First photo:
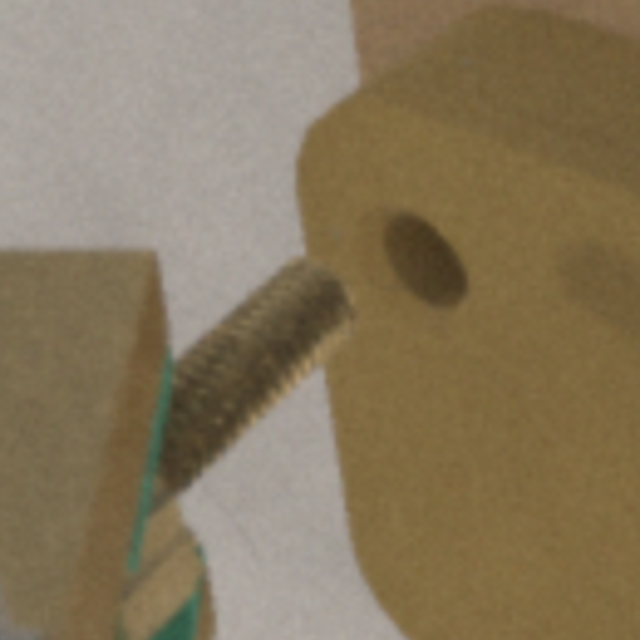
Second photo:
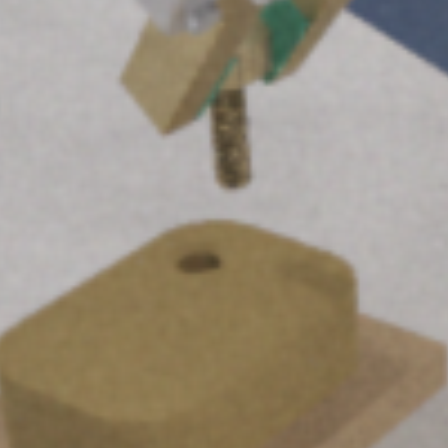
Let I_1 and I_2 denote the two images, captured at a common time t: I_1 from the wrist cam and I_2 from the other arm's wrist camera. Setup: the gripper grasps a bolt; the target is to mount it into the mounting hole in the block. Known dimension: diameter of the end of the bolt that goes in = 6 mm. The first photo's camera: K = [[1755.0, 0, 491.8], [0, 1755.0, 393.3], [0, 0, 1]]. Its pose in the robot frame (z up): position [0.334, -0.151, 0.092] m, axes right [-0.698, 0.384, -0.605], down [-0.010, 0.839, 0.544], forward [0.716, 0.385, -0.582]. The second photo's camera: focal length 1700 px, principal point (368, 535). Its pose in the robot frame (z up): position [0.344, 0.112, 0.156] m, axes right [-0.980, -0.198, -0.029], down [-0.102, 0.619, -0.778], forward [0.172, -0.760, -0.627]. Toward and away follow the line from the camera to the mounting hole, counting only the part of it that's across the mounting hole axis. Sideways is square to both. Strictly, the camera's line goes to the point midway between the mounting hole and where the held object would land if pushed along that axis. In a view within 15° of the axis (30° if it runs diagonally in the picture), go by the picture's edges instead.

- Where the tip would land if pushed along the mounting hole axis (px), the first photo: (440, 204)
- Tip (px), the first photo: (324, 295)
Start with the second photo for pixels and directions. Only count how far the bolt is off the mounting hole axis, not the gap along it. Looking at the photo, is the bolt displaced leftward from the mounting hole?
No
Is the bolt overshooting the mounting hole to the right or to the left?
right
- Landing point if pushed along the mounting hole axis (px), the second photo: (239, 244)
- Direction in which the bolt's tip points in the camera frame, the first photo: [0.57, -0.59, 0.57]
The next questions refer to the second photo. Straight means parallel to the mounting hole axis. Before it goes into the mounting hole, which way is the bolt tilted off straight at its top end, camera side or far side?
Camera side
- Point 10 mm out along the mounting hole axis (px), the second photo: (192, 199)
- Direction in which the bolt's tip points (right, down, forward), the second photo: [0.03, 0.74, 0.67]
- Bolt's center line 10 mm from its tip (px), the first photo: (213, 394)
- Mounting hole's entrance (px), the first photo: (412, 272)
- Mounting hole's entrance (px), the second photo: (198, 256)
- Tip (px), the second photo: (234, 181)
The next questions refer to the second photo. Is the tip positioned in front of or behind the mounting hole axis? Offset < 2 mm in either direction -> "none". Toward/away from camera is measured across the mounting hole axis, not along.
Behind
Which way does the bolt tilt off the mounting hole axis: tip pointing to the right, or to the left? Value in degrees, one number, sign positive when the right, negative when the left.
0
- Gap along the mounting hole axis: 11.2 mm
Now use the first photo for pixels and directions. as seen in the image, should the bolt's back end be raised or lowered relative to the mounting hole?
it should be raised.
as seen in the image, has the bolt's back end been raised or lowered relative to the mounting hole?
it's been lowered.
